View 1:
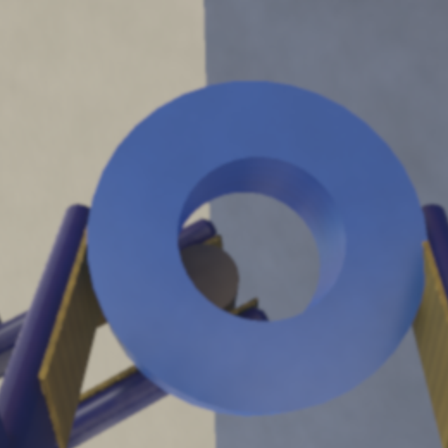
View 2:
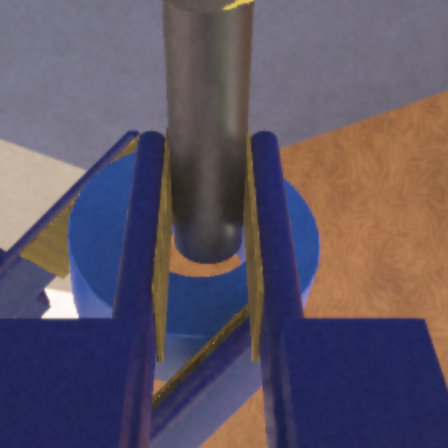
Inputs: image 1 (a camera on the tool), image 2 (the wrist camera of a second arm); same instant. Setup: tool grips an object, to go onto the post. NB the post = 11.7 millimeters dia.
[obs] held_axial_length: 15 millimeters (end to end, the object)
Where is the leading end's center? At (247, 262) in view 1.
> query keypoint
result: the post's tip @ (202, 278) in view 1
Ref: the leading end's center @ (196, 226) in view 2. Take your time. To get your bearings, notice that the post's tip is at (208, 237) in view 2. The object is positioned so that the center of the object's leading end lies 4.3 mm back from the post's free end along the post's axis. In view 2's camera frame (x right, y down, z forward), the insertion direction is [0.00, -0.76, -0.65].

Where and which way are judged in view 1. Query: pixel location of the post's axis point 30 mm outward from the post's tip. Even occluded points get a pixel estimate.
(200, 208)
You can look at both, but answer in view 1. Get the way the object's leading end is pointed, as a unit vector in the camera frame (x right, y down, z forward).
[-0.13, 0.25, 0.96]
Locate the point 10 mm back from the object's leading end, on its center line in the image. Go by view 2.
(191, 260)
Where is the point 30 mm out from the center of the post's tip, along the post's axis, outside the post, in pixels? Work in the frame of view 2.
(208, 339)
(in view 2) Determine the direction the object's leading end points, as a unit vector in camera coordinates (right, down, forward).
[0.10, -0.73, -0.68]
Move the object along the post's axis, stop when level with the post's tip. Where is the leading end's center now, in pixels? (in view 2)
(195, 209)
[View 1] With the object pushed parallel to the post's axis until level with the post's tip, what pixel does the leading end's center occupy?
(246, 270)
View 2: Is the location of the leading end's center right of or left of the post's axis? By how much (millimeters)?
left, 2.1 mm
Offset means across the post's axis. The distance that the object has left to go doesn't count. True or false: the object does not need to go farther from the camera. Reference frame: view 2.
True
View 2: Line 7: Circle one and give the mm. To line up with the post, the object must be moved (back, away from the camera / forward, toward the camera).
Forward, toward the camera, 6.8 mm
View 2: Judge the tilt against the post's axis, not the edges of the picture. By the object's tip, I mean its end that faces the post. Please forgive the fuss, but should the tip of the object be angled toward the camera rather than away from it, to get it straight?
No
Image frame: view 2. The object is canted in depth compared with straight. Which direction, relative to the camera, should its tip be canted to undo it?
Away from the camera
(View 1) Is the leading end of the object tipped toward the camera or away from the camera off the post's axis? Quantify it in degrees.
away, 4 degrees
